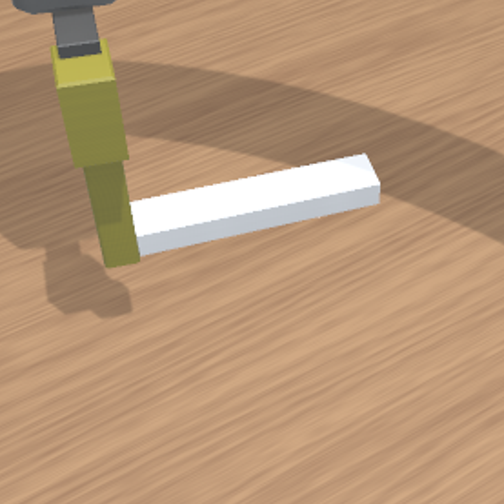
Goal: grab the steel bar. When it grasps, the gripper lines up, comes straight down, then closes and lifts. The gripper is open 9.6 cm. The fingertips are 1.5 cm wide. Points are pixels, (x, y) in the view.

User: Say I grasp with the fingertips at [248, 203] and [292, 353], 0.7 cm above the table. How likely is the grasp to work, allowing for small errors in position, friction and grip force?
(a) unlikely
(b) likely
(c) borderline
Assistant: a
